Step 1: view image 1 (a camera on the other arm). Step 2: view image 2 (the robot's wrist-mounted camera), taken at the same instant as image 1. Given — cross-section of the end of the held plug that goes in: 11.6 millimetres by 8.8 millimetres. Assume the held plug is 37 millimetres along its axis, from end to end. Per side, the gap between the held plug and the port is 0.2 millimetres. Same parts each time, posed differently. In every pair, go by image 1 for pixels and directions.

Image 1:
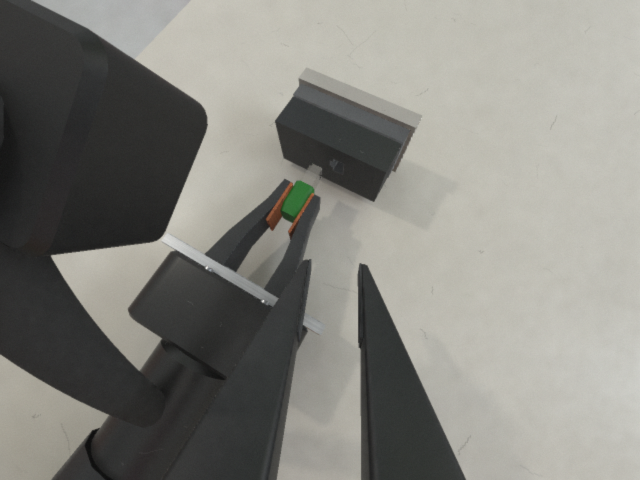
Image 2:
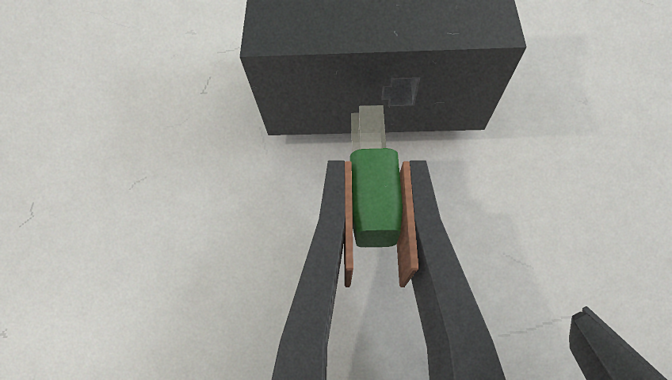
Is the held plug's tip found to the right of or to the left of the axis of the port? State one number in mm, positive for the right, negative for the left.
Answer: -9.8
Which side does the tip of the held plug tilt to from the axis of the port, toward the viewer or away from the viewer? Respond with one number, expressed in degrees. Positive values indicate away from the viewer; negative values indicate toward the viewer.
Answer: 0
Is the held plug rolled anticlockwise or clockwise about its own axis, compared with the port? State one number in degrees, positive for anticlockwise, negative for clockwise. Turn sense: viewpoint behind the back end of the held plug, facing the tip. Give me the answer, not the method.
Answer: -1

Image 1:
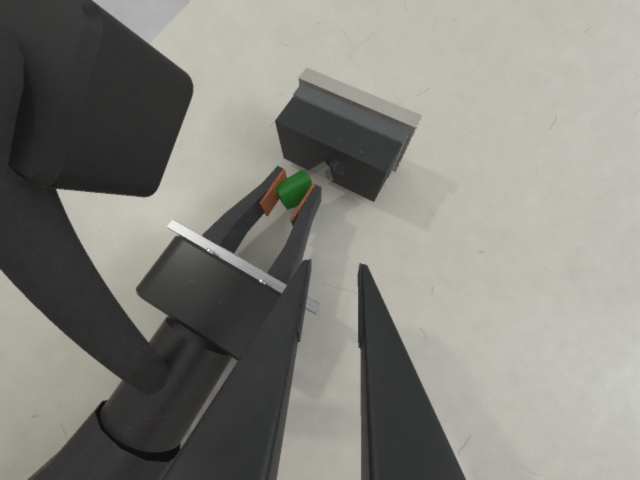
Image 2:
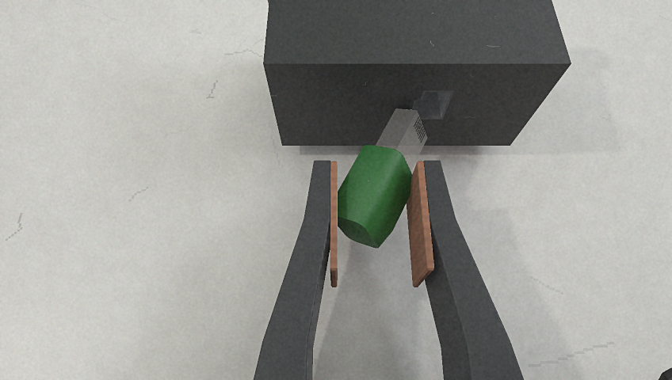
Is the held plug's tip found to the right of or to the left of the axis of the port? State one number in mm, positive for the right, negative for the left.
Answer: -4.0
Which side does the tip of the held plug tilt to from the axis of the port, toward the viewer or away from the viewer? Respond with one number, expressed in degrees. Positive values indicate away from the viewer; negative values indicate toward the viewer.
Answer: -9
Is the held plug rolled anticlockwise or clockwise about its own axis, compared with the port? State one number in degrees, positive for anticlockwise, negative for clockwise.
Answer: 27

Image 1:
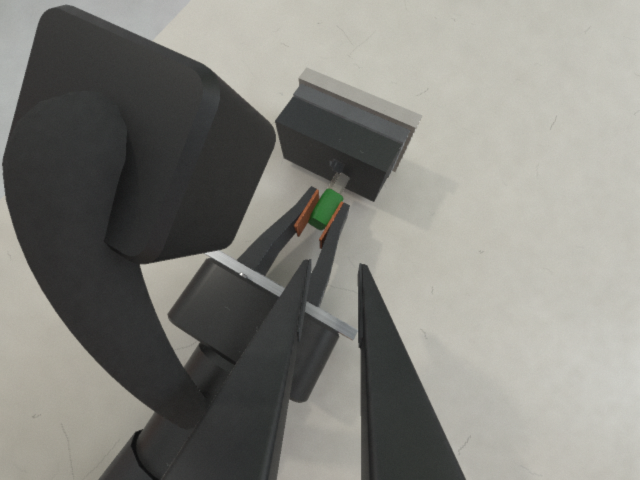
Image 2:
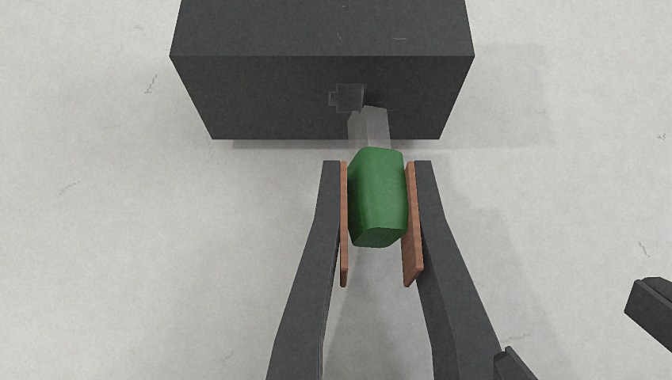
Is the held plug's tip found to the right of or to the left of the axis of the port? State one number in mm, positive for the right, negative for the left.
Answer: 6.3
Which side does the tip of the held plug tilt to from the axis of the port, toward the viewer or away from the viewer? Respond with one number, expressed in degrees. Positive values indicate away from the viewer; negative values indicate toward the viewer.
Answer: 2
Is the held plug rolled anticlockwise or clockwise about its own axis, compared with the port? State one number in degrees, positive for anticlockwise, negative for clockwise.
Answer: -17

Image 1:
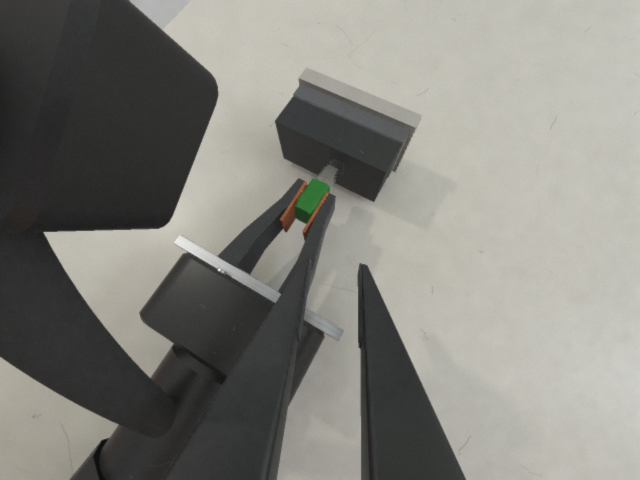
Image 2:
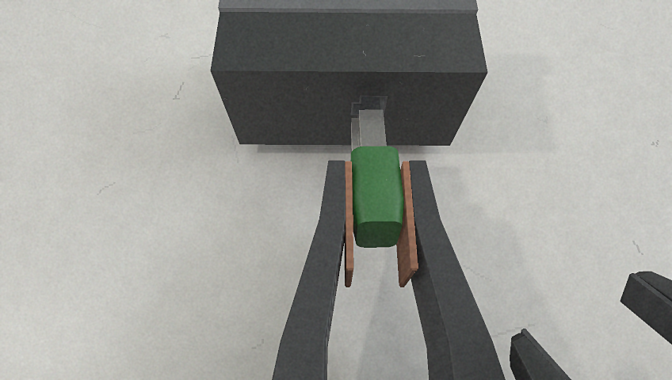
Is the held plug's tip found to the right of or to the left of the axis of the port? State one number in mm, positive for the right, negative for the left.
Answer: -1.5
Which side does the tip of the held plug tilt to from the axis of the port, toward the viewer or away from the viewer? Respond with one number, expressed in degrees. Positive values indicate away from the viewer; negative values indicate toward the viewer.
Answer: 8
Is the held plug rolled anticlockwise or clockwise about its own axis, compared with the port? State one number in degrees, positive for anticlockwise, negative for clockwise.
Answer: 1

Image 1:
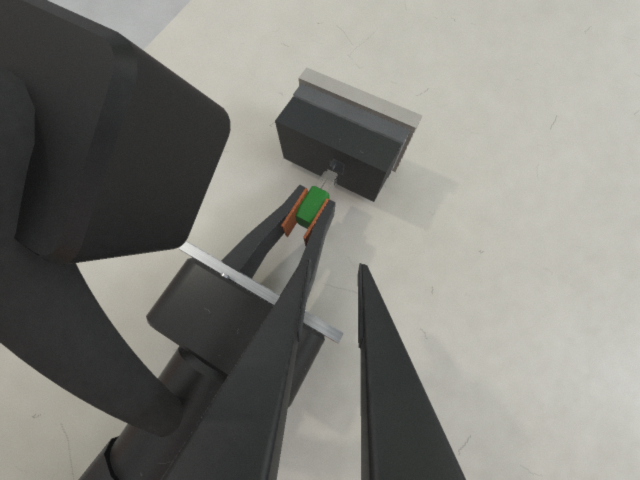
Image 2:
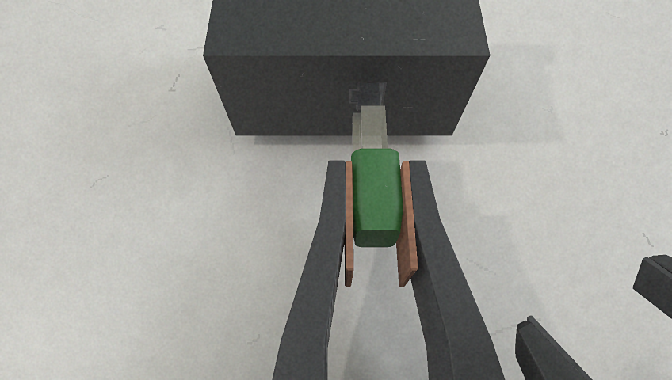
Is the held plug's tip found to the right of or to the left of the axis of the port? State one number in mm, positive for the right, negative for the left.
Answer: 0.0
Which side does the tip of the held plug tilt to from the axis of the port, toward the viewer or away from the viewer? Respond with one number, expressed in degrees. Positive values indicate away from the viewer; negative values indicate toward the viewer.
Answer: 0
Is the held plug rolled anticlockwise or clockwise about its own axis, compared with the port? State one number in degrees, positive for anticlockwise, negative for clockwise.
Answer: 0
